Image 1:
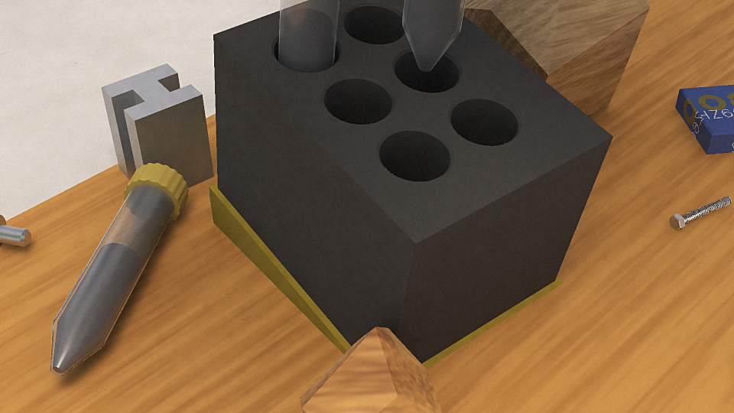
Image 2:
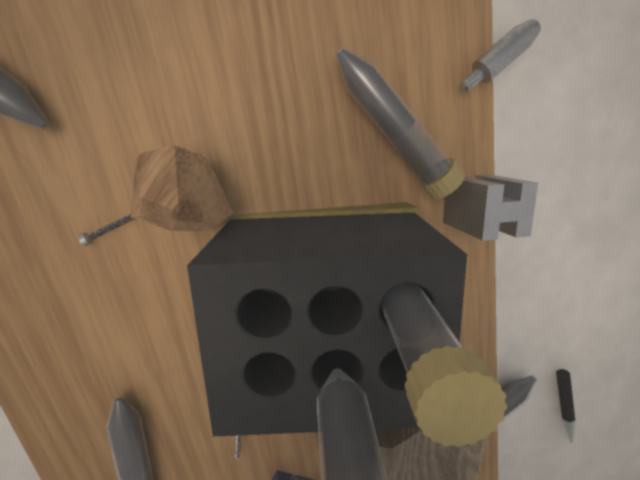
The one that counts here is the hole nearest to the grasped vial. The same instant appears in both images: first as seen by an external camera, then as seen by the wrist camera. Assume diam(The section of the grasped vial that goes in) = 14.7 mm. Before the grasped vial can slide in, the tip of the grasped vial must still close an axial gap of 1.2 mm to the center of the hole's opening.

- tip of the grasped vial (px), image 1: [425, 66]
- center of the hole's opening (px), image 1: [427, 69]
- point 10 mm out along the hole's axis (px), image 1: [433, 38]
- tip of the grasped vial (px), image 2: [337, 373]
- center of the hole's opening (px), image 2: [337, 373]
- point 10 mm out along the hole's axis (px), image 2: [339, 394]
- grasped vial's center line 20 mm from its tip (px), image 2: [344, 418]
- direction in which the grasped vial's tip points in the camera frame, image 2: [-0.05, -0.27, 0.96]
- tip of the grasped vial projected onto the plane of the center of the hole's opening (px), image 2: [337, 371]
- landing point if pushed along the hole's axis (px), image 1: [424, 70]

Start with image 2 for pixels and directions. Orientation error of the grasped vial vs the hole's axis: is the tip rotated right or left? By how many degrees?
2° left

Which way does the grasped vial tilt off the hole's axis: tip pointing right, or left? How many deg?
2° left

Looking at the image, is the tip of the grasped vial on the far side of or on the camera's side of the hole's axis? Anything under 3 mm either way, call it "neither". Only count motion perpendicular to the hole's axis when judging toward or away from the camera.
neither

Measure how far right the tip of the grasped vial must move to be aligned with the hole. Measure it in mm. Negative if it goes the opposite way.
0.0

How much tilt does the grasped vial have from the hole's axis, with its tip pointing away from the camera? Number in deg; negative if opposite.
1

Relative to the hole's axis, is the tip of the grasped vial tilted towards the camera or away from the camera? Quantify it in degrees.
1° away

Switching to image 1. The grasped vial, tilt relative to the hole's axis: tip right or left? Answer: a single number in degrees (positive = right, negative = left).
2
